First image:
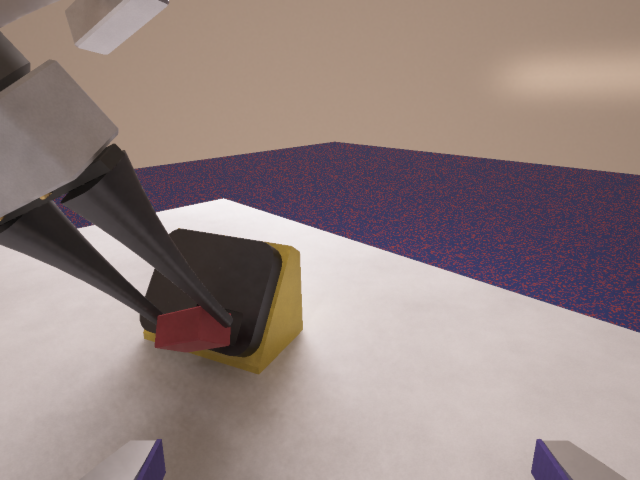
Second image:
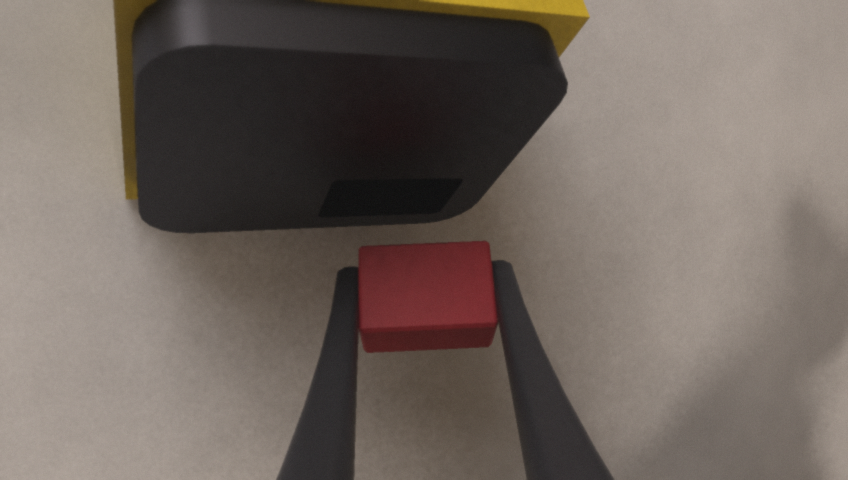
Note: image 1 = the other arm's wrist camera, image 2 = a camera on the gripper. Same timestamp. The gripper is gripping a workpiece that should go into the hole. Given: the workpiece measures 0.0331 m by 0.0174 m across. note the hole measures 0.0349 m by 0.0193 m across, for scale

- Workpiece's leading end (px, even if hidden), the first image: (208, 333)
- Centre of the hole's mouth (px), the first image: (215, 323)
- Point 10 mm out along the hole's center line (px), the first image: (205, 321)
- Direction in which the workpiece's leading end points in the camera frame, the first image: [0.52, 0.32, 0.79]
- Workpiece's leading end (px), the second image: (423, 256)
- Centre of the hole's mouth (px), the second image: (390, 198)
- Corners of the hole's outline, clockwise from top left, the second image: (333, 180), (465, 178), (438, 213), (316, 217)
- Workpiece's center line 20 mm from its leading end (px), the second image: (427, 329)
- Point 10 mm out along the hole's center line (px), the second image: (398, 232)
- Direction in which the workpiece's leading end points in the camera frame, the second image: [-0.05, -0.89, 0.45]
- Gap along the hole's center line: 14.4 mm
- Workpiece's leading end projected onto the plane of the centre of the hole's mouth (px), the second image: (412, 208)
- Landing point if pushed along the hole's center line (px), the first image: (223, 336)

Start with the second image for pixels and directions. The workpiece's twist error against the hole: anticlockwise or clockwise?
The twist error is anticlockwise.

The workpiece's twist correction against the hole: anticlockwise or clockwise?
The twist correction is clockwise.

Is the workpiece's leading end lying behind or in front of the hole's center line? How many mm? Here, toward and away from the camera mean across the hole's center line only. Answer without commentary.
Behind, 8.8 mm

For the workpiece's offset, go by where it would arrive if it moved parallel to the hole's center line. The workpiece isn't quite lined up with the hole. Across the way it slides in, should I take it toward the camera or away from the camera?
toward

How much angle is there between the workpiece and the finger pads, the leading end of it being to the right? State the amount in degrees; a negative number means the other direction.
0

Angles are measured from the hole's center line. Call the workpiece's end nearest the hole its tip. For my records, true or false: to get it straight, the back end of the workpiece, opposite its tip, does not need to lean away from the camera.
False

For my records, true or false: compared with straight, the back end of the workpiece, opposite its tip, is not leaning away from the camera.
True

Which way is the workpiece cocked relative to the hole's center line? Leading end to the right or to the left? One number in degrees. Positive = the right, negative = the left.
9

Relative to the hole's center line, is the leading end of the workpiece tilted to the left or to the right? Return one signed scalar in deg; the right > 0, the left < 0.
9

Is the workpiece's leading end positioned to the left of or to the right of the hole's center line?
Right

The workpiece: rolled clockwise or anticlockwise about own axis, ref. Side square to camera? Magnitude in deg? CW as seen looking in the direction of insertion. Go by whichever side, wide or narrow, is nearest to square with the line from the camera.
Clockwise, 2 degrees
